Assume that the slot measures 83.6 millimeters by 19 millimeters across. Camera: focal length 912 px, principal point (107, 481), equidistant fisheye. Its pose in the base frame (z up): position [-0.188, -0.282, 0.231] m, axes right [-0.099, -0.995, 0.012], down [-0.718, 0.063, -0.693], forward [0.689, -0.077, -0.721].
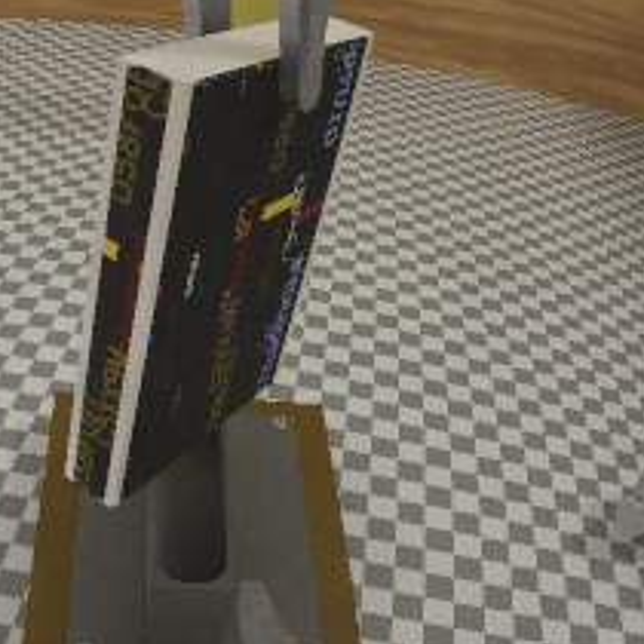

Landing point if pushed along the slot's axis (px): (177, 456)

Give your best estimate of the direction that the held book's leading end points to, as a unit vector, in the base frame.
[-0.01, 0.10, -0.99]

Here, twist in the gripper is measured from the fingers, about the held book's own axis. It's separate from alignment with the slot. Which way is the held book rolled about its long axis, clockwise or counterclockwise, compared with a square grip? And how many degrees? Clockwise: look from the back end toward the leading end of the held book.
Clockwise, 1 deg
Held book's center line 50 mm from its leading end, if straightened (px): (193, 275)
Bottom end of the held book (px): (180, 422)

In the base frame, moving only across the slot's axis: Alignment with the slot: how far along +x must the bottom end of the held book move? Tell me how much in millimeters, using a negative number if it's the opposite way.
-5.9

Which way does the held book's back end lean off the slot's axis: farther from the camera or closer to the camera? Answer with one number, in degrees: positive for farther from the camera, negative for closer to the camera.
2

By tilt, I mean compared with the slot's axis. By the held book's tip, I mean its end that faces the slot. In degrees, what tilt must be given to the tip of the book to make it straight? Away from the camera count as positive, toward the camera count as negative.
+2°

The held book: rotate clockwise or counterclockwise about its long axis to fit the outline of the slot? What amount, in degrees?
Counterclockwise, 38 deg

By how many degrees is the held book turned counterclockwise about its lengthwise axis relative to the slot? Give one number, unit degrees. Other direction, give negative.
-38

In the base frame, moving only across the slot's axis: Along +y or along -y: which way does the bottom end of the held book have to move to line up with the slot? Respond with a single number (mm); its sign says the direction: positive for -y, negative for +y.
3.0
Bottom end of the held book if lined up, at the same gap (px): (194, 435)
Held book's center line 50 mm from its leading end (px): (213, 275)

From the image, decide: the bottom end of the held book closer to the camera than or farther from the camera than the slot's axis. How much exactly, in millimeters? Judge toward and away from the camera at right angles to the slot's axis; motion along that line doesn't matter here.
Farther, 5.1 mm
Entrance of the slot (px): (190, 469)
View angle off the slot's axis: 45 deg
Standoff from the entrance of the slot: 13.7 mm
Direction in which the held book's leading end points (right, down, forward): [-0.12, 0.70, 0.70]
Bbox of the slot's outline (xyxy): [156, 377, 228, 584]

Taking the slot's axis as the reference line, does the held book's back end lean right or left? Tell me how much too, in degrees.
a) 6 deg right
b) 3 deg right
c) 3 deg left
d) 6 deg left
a

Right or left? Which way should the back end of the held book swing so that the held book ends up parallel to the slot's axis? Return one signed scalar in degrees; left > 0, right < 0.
6
